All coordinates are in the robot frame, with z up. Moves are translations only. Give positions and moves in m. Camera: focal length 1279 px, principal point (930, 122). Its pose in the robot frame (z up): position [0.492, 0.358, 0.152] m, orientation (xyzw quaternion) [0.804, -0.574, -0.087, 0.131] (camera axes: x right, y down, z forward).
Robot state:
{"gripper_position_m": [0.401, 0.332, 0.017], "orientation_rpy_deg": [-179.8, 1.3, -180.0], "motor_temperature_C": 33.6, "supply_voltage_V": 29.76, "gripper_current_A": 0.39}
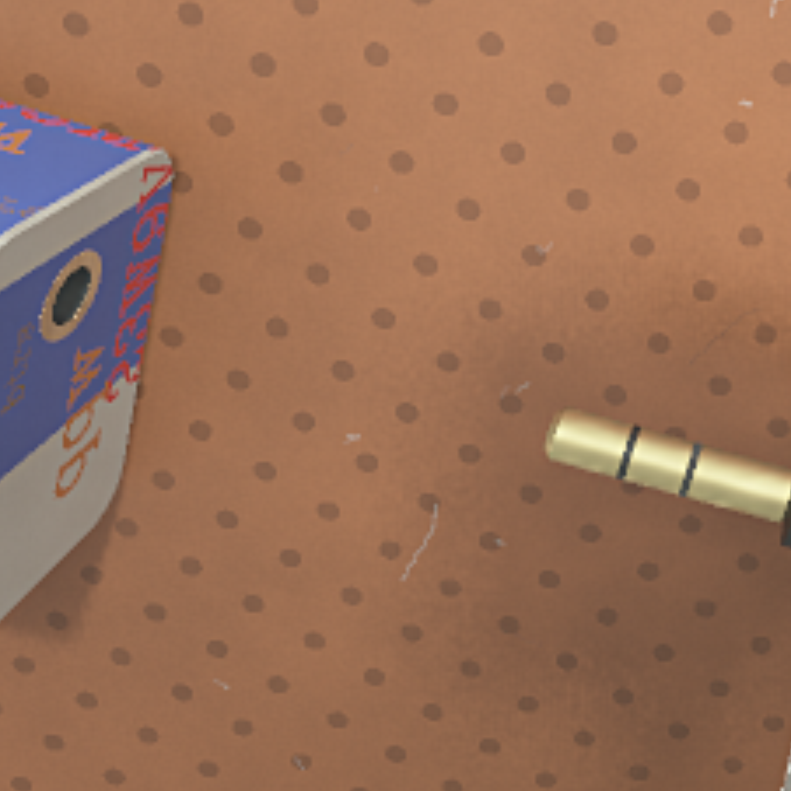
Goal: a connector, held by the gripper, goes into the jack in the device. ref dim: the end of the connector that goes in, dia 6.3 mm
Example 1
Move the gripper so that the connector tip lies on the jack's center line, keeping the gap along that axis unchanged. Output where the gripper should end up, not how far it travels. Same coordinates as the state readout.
[0.401, 0.332, 0.017]
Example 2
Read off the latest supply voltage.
29.76 V
